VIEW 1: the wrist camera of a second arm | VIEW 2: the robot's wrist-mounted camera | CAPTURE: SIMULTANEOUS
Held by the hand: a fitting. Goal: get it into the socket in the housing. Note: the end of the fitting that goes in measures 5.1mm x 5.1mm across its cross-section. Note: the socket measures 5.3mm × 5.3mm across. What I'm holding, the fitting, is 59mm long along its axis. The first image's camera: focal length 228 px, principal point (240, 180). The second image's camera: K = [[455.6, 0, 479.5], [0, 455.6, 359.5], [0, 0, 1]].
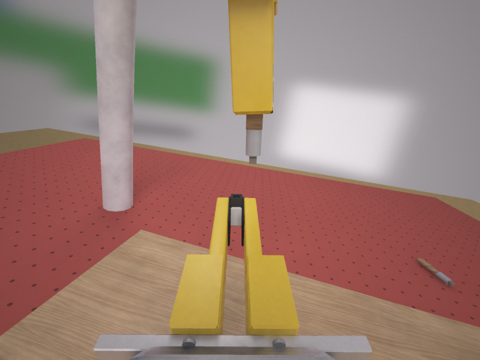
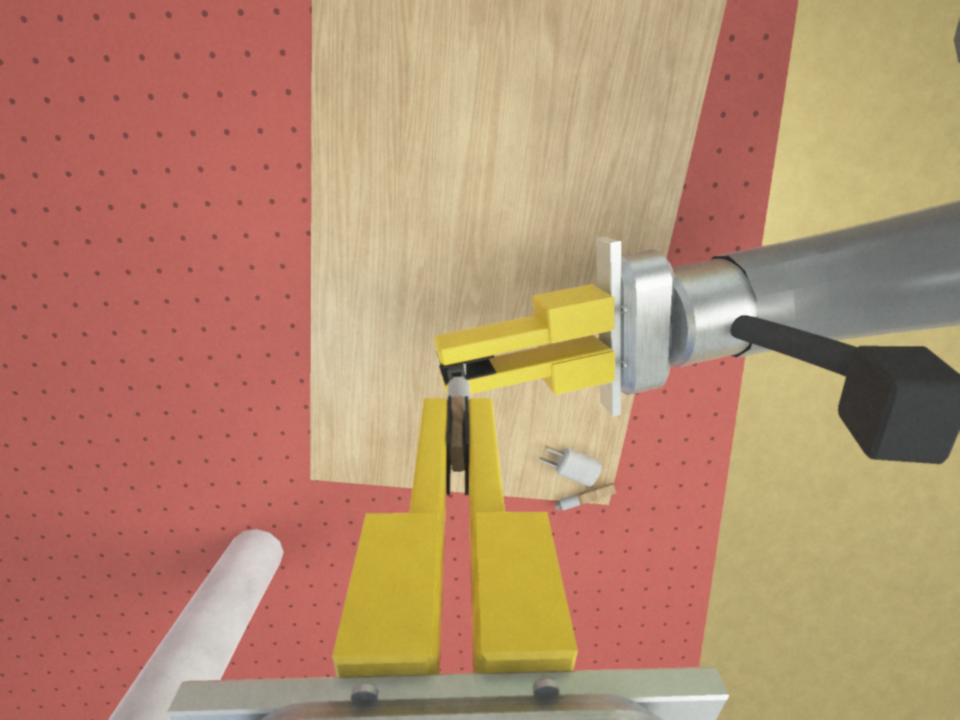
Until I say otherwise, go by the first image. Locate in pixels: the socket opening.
(236, 196)

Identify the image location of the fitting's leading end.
(252, 163)

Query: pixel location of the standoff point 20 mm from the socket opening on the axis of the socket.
(236, 170)

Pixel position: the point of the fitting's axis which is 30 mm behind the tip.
(254, 118)

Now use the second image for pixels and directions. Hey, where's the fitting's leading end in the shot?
(459, 381)

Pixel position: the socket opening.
(456, 377)

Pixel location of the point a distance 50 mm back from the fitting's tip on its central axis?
(457, 444)

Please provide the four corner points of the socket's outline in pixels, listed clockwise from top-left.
(450, 373), (460, 372), (462, 380), (452, 382)

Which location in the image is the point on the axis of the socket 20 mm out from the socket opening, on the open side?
(456, 395)

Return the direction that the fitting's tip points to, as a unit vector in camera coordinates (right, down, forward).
[-0.03, -0.42, 0.90]

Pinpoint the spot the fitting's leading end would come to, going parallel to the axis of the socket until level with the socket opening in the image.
(459, 357)

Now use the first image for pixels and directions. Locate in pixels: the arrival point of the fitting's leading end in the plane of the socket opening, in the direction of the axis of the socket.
(251, 198)

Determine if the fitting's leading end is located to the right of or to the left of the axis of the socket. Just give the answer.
Right

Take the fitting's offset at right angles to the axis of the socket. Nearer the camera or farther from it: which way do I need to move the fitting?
Farther from it.

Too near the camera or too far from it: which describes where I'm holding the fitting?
Too near the camera.

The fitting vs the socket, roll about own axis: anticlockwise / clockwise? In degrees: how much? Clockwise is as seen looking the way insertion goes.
Unclear from this view: probably between 23° clockwise and 5° anticlockwise. I'd look again from closer, or from another side.

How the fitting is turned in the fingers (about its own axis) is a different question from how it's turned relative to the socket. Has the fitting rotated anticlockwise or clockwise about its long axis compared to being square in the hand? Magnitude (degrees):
Can't tell exactly from this view: somewhere between 12° clockwise and 16° anticlockwise. A closer look or another angle would help.

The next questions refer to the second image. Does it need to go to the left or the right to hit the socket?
left

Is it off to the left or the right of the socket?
right
